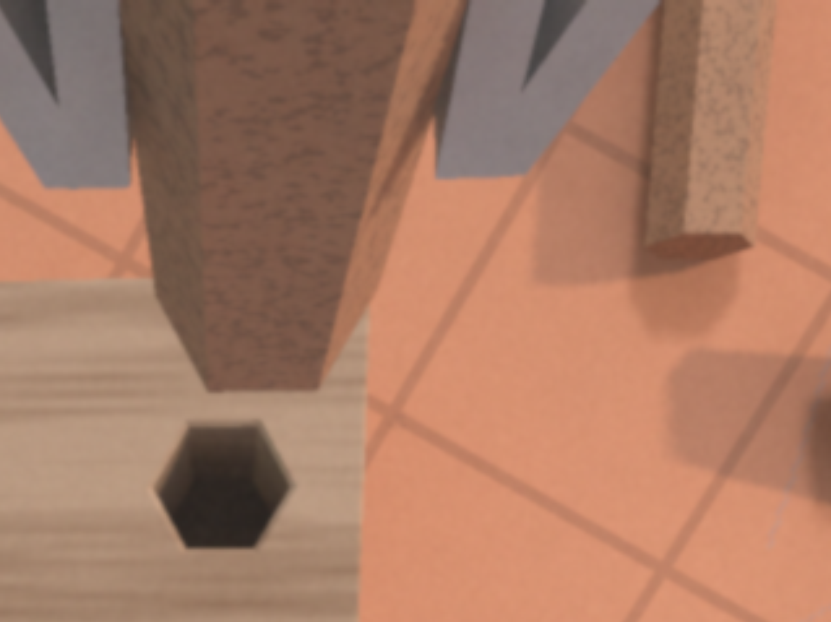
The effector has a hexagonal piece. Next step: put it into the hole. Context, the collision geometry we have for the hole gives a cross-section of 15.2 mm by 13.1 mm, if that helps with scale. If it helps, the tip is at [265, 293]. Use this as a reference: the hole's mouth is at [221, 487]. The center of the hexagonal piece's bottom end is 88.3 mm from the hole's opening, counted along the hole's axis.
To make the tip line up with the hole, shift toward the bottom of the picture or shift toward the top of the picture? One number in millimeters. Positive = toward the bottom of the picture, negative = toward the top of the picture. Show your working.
Tip at [265, 293], hole at [221, 487]
Gap along the axis ≈ 88.3 mm
Pushed straight in, it lands at [247, 501]
Its miss has a component of 15.0 px toward the bottom of the picture
Scale that way ≈ 9.35 px/mm
Offset = 15.0 / 9.35 = 1.6 mm
Final answer: -1.6
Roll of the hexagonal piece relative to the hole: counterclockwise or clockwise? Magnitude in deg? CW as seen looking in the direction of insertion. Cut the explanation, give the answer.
0°
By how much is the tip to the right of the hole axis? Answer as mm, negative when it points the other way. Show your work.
Tip at [265, 293], hole at [221, 487]
Gap along the axis ≈ 88.3 mm
Pushed straight in, it lands at [247, 501]
Its miss has a component of 26.4 px right
Scale that way ≈ 9.17 px/mm
Offset = 26.4 / 9.17 = 2.9 mm
Final answer: 2.9
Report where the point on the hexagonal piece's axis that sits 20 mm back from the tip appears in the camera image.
[275, 187]
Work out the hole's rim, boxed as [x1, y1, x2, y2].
[156, 425, 286, 548]
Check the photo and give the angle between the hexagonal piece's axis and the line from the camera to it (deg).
14
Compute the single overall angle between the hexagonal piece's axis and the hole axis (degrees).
0
